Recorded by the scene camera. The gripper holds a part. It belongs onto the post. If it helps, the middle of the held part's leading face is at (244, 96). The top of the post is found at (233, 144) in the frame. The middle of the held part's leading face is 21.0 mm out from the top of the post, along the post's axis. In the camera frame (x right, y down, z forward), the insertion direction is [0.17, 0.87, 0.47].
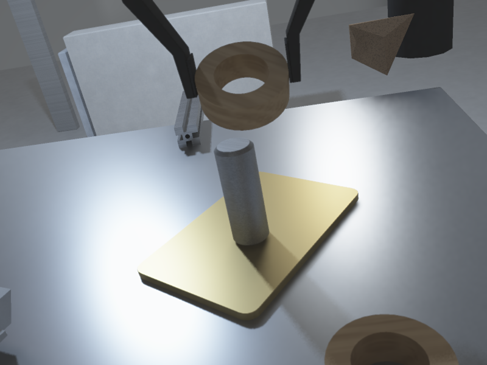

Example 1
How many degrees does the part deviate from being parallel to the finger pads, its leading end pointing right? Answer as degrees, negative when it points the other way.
-4

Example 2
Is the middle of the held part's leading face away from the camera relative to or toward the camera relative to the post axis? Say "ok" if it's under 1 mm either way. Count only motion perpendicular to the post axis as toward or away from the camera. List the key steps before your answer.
Leading end at (244, 96), post at (233, 144)
Gap along the axis ≈ 21.0 mm
Pushed straight on, it lands at (251, 132)
Its miss has a component of 8.5 px away from the camera
Scale that way ≈ 0.71 px/mm
Offset = 8.5 / 0.71 = 12.0 mm
=> Away

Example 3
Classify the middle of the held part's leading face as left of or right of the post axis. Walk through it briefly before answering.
Leading end at (244, 96), post at (233, 144)
Gap along the axis ≈ 21.0 mm
Pushed straight on, it lands at (251, 132)
Its miss has a component of 20.0 px right
Scale that way ≈ 1.83 px/mm
Offset = 20.0 / 1.83 = 10.9 mm
=> Right

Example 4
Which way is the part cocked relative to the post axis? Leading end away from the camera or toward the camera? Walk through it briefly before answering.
If it were straight, the part would be seen about 72° from end-on
It's seen about 44° from end-on
Its top leans 72 - 44 = 28° toward the camera, so its leading end points away from the camera
=> Away

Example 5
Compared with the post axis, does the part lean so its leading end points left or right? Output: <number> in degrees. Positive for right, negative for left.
-1

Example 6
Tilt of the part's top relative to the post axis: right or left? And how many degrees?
Right, 1°
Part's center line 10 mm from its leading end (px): (242, 82)
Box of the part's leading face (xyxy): [200, 65, 289, 130]
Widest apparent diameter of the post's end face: 33 px
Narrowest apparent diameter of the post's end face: 13 px
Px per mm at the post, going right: 1.9
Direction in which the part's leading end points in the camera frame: [0.10, 0.55, 0.83]
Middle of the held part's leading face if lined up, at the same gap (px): (225, 107)
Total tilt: 28°
